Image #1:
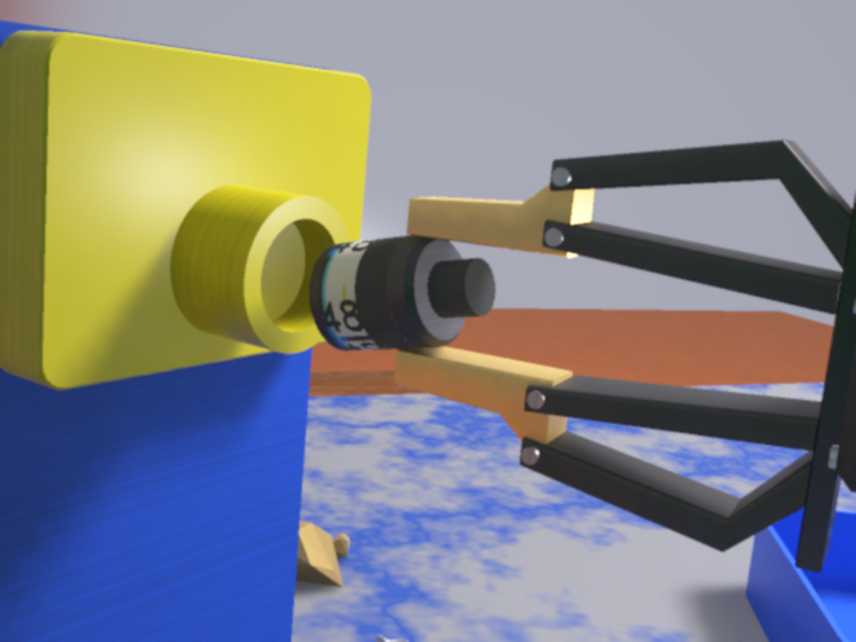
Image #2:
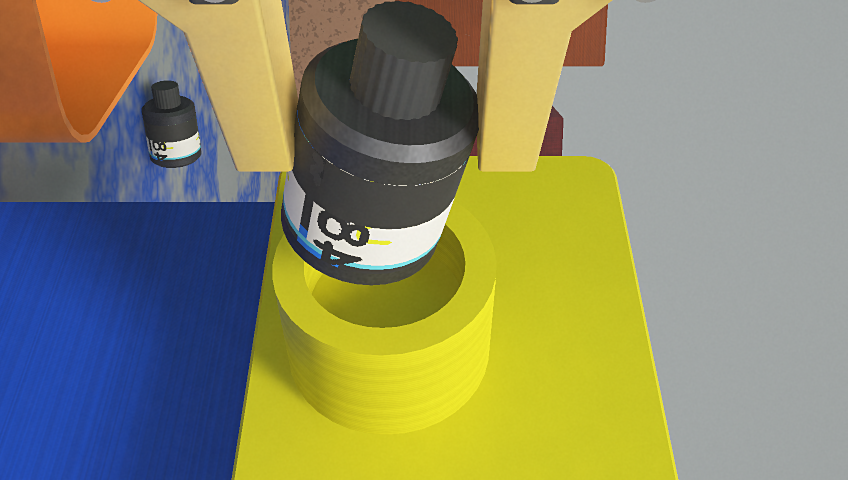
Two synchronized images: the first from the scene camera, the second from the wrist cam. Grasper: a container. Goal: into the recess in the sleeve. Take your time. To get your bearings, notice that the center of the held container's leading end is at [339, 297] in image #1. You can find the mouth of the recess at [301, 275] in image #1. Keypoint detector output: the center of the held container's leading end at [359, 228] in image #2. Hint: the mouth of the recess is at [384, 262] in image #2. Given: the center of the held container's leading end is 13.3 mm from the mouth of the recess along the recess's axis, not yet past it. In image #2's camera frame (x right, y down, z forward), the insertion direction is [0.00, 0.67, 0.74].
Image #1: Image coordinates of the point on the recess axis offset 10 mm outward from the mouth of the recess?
[326, 281]

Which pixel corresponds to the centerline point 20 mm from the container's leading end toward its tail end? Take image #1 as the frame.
[394, 293]

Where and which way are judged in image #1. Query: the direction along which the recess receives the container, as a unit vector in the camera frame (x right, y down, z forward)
[-0.82, -0.18, 0.55]

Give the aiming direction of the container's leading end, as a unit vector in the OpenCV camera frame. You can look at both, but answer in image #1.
[-0.83, 0.05, 0.56]

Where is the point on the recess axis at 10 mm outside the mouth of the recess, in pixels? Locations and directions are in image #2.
[383, 230]

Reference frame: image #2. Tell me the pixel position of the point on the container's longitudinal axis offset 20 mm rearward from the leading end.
[377, 157]

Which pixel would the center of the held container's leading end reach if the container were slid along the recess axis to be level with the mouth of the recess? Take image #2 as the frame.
[362, 271]

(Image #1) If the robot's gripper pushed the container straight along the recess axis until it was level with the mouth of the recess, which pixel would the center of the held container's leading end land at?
[305, 290]

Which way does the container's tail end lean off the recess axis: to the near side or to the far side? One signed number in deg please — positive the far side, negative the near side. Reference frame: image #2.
-2

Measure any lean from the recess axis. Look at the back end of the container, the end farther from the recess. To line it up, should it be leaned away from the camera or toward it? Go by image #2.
Away

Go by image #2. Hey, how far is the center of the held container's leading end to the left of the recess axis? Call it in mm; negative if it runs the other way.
5

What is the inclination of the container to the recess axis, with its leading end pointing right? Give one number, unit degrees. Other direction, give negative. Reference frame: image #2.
-13

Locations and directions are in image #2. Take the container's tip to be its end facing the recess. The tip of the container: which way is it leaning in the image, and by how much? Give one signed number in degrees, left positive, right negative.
13°

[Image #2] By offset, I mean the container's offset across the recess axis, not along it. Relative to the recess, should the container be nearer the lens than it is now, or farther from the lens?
Farther

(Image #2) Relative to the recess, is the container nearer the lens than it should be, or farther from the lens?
Nearer

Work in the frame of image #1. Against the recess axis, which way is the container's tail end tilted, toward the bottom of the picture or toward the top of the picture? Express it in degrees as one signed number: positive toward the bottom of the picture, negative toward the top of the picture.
-13

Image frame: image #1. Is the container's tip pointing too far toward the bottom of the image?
Yes
